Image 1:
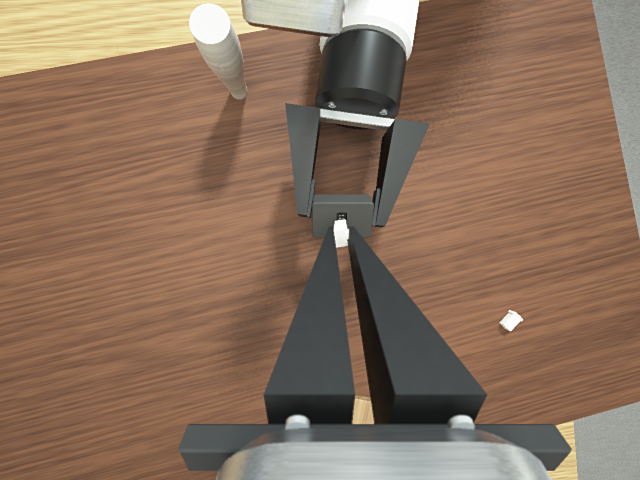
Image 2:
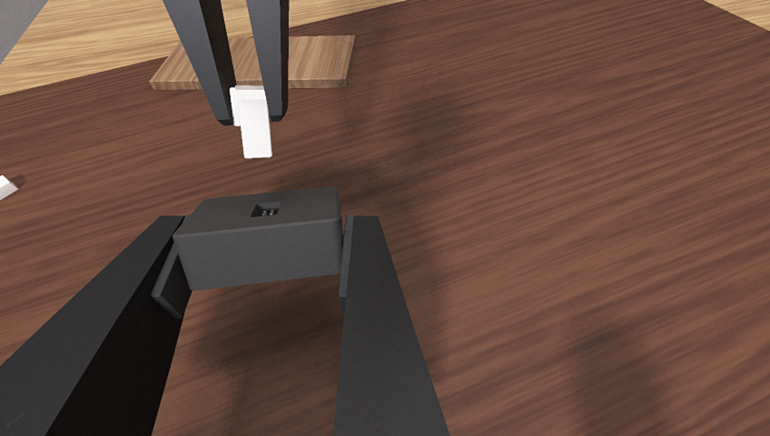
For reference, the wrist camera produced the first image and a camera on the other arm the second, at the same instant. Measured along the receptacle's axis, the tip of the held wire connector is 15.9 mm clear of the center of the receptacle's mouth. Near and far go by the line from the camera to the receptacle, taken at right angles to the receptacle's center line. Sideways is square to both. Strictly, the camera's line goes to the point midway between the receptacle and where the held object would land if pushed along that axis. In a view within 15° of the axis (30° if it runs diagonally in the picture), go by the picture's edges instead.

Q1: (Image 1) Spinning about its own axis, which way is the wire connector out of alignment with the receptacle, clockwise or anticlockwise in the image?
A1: It's out anticlockwise.

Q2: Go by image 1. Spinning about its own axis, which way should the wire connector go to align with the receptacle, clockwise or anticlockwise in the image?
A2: It should go clockwise.

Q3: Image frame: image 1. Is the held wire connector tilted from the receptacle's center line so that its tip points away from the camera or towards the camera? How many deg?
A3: away, 1°

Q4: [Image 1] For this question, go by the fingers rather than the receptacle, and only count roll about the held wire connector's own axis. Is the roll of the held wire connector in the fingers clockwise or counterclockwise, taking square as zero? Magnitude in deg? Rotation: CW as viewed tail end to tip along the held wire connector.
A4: counterclockwise, 13°

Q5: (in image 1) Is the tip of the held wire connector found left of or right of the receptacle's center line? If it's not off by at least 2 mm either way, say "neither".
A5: neither

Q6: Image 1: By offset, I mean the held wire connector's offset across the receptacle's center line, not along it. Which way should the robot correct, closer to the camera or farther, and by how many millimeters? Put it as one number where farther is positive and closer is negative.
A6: +2 mm

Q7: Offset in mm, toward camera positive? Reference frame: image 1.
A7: 2 mm

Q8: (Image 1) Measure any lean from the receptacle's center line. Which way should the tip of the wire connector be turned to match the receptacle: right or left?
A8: Left
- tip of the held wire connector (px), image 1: (341, 226)
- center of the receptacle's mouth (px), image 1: (341, 219)
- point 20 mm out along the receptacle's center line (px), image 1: (343, 232)
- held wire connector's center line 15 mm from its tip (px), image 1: (340, 238)
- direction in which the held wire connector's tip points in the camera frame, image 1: [0.10, -0.48, 0.87]
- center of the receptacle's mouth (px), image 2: (266, 209)
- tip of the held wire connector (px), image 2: (257, 153)
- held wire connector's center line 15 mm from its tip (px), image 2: (251, 90)
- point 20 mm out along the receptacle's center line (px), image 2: (250, 136)
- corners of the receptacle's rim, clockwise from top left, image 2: (256, 203), (281, 201), (276, 214), (249, 217)
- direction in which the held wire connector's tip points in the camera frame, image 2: [-0.04, 0.91, 0.41]
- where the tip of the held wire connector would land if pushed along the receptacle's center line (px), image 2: (269, 211)
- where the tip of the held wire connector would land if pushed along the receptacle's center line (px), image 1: (339, 216)
